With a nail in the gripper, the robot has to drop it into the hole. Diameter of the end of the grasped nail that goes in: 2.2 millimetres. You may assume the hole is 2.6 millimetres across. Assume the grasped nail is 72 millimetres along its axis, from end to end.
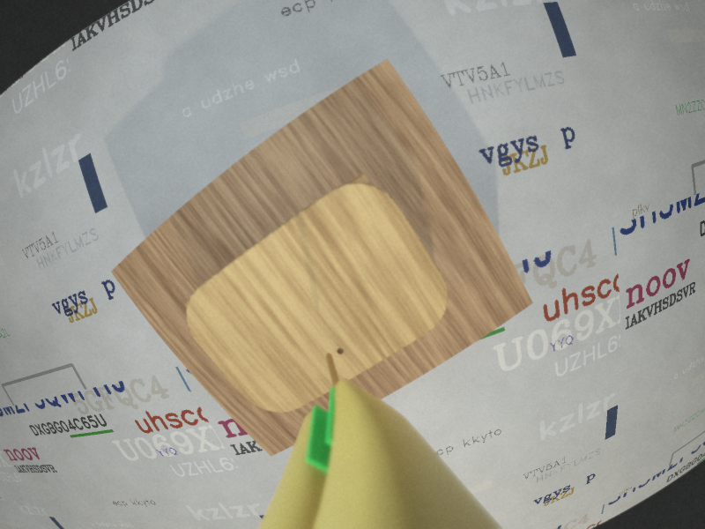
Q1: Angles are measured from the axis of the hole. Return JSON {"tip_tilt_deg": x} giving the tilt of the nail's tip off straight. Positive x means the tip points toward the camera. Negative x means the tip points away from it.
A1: {"tip_tilt_deg": -8.8}

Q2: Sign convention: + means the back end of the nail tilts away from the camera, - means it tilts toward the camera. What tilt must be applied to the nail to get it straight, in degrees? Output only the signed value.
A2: +8.8

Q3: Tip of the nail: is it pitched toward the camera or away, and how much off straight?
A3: Away, 8.8°

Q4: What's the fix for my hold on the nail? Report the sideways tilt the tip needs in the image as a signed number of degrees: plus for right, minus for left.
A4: 6.9°

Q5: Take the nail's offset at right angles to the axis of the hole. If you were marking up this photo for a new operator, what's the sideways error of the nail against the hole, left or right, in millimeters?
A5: Left, 4.4 mm

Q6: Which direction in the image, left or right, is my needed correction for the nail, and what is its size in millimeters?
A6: Right, 4.4 mm

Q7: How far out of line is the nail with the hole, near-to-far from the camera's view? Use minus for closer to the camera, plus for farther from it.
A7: -3.2 mm
